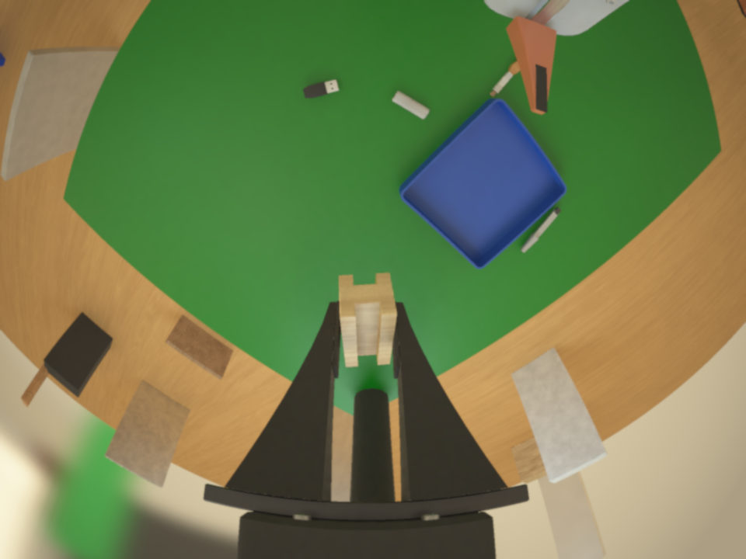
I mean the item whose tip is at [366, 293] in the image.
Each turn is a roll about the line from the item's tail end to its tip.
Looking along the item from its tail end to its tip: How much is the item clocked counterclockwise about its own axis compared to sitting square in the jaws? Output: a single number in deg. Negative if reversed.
-5

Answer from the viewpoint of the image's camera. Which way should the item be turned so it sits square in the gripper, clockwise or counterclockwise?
Clockwise

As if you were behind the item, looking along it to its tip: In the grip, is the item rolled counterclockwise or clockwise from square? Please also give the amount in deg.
5° clockwise

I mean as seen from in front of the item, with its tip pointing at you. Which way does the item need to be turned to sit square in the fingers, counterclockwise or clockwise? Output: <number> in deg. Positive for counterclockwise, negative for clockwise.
-5
